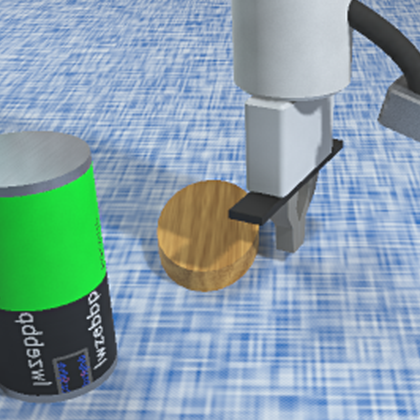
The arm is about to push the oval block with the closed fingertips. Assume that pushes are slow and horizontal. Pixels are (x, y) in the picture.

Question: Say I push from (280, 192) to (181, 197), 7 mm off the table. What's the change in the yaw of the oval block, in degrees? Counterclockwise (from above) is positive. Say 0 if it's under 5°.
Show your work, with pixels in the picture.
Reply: In the picture, it goes mostly left.
The center of mass is at (209, 230).
The push's line passes above the center of mass.
Pushing left, above the center of mass, turns it counterclockwise.
Answer: 33
